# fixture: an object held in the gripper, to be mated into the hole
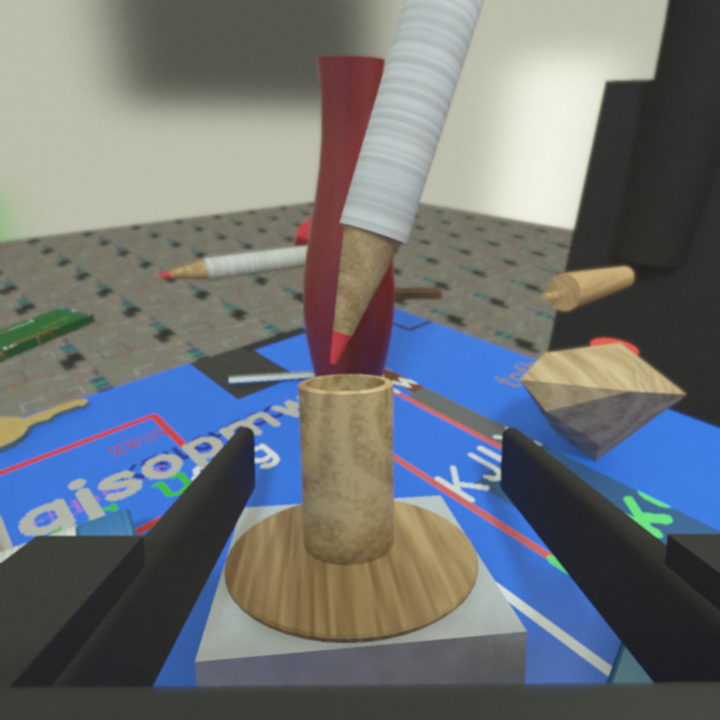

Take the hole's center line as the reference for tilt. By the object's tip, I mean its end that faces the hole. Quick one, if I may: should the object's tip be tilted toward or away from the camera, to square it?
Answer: Toward
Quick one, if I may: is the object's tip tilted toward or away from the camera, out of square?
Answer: Away
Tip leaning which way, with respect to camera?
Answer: Away from the camera.
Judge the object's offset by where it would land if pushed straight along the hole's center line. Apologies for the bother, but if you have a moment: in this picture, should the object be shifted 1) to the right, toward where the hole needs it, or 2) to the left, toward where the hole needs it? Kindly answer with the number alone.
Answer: 1
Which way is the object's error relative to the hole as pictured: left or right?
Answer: Left
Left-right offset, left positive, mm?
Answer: 3.4 mm
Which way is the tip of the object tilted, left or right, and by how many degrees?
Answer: Left, 18 degrees
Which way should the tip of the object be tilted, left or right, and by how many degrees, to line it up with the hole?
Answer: Right, 18 degrees
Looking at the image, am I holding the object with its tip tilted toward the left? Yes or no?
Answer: Yes
